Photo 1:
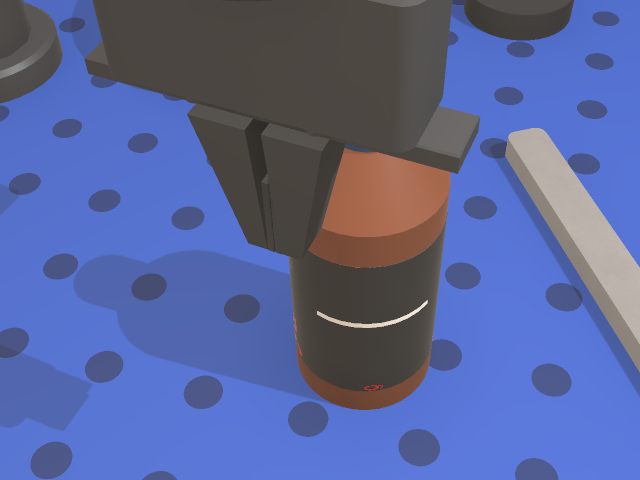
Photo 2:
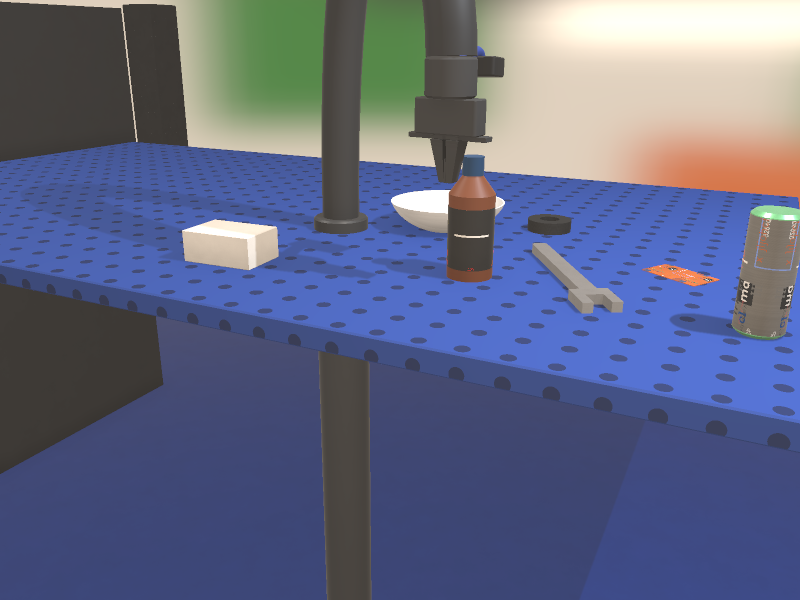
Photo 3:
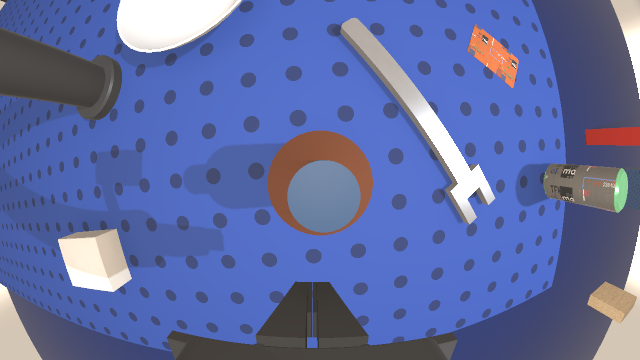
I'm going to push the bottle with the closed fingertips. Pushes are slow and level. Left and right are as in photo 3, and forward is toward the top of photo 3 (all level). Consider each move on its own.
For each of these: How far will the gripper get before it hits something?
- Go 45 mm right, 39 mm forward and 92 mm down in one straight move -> About 49 mm
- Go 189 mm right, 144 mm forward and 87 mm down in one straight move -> About 78 mm
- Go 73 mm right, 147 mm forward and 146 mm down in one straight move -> About 31 mm
